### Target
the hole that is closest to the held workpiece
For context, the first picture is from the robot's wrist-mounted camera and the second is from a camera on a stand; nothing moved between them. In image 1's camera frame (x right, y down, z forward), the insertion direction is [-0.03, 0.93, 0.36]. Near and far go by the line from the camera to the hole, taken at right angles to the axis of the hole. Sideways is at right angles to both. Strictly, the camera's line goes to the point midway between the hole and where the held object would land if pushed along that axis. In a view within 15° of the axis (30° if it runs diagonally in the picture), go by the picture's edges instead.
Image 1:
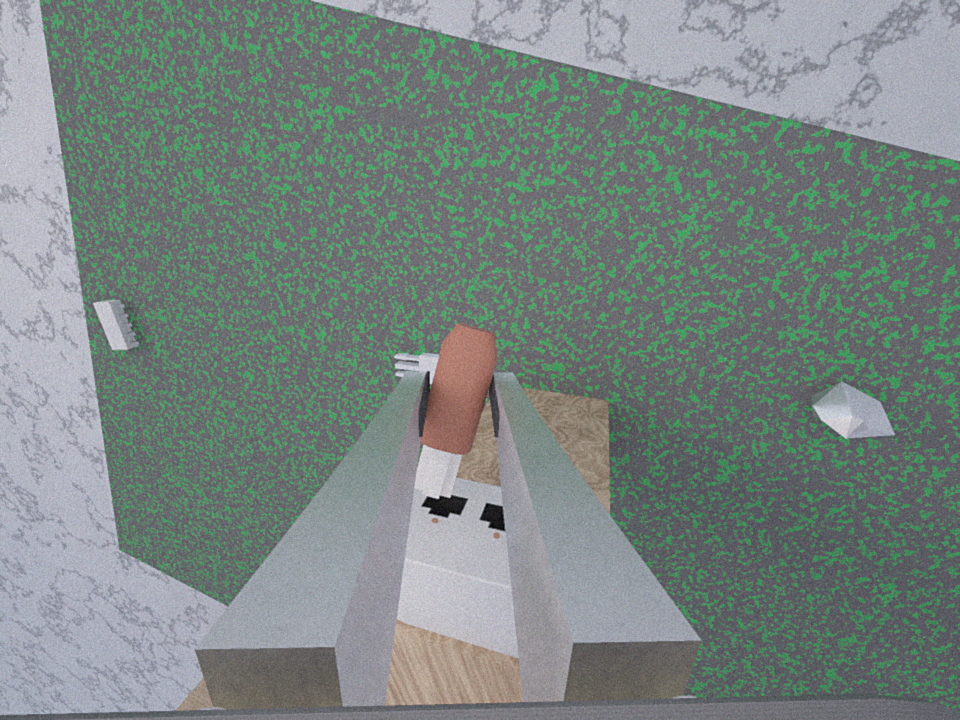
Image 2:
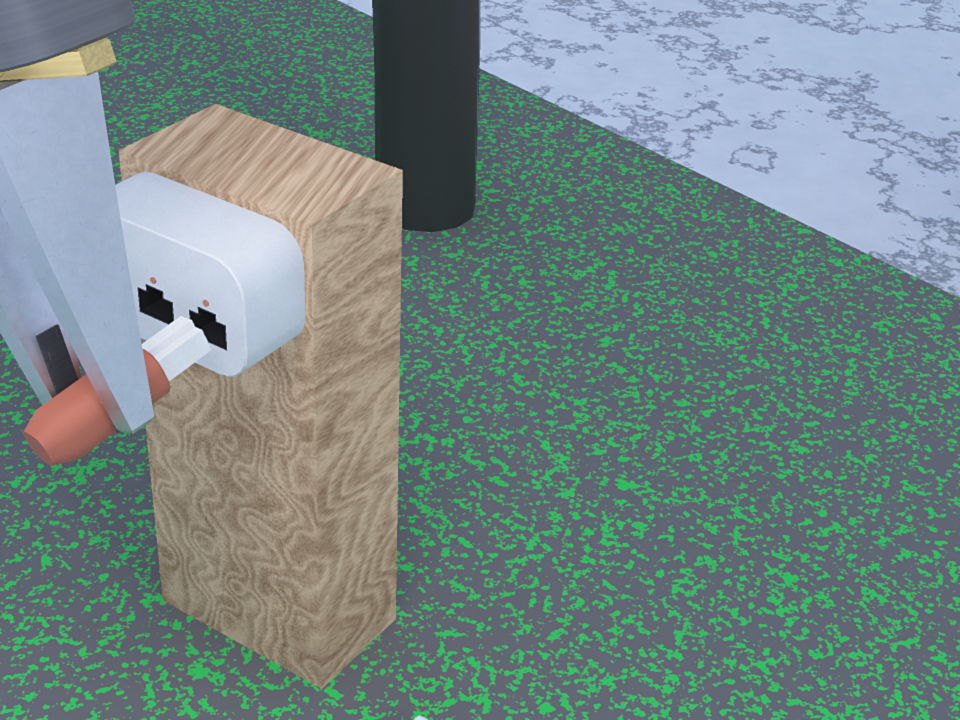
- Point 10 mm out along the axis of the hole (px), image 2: [182, 346]
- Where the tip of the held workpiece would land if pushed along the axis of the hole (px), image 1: [432, 508]
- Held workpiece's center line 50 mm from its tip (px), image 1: [475, 329]
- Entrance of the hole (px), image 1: [445, 502]

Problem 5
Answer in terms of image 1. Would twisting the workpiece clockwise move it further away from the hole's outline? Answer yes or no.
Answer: No

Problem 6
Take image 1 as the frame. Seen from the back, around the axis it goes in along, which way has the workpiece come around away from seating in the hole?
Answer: Counterclockwise

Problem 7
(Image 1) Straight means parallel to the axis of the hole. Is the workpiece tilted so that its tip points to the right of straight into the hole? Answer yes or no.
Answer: no

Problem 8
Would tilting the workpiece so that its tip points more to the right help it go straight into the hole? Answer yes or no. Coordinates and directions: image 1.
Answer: yes

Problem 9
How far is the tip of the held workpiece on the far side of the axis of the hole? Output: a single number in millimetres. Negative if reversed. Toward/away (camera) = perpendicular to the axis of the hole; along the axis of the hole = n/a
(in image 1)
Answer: -2.4

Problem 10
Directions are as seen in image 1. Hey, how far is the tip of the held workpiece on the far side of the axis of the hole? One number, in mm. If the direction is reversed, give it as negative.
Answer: -2.4
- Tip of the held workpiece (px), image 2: [195, 334]

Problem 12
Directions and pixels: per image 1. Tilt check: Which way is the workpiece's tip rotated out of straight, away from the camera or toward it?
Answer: The tip is rotated 10° toward the camera.
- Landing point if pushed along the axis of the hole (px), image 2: [215, 321]

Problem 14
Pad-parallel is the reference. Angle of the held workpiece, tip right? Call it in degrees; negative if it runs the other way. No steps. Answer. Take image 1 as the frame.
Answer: -14
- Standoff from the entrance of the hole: 7.7 mm
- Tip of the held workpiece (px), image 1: [432, 488]
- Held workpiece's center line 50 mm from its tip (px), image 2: [39, 447]
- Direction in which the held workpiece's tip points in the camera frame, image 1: [-0.27, 0.95, 0.17]
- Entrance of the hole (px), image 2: [208, 330]
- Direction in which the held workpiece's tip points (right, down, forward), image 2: [0.69, -0.57, 0.46]

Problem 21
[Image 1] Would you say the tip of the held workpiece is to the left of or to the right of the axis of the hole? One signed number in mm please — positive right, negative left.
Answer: -3.9
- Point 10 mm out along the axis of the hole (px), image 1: [445, 476]

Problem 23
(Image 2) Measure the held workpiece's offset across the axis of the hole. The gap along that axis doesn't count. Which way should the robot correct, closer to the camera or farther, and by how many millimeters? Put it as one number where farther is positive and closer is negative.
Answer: +4.5 mm
